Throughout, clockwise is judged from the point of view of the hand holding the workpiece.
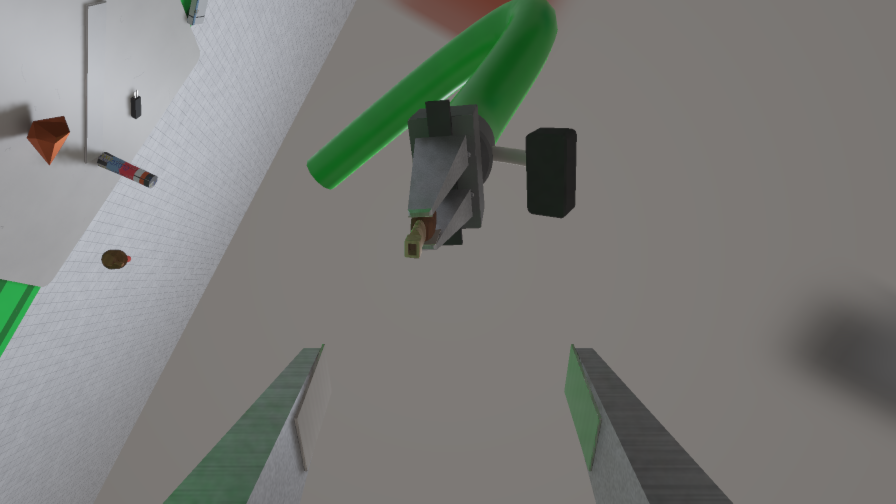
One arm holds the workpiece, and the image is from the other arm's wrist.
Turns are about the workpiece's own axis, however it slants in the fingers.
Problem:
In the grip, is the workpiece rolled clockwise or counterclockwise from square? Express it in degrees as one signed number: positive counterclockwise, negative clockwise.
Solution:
8
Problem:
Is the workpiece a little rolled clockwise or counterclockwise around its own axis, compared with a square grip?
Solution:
counterclockwise
